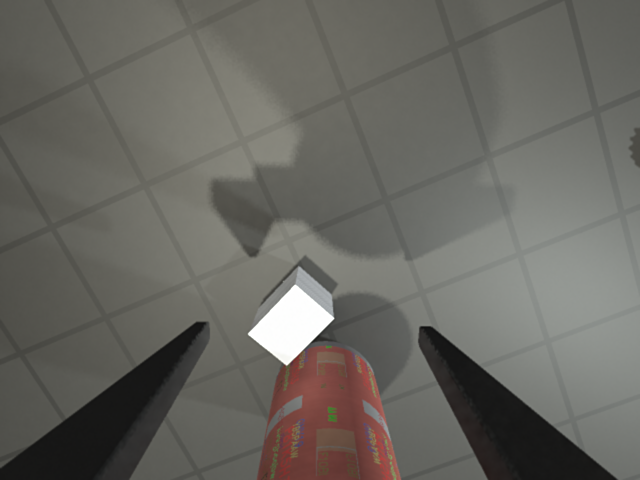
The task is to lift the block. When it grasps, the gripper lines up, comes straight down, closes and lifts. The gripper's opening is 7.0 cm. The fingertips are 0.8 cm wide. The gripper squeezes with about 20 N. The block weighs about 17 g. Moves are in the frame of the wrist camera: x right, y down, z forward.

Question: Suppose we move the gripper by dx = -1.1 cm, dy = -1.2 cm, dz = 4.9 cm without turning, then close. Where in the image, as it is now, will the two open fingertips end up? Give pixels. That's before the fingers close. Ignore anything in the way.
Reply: (218, 279) and (368, 282)

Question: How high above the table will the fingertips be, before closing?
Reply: 1.0 cm

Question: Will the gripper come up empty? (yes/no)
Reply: yes

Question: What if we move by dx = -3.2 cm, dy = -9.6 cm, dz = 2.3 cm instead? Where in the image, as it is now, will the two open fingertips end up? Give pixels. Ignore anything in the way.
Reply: (146, 72) and (323, 77)

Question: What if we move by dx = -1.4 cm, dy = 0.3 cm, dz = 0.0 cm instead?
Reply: (168, 340) and (377, 344)

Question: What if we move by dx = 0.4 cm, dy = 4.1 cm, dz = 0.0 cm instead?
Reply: (222, 454) and (430, 457)

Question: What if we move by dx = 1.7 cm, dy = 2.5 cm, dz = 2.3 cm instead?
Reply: (269, 378) and (446, 382)

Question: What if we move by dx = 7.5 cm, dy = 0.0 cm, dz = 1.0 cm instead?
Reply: (426, 323) and (619, 327)

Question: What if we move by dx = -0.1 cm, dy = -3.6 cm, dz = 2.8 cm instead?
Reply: (226, 226) and (397, 230)

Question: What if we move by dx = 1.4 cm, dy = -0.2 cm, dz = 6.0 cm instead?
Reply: (273, 296) and (415, 299)
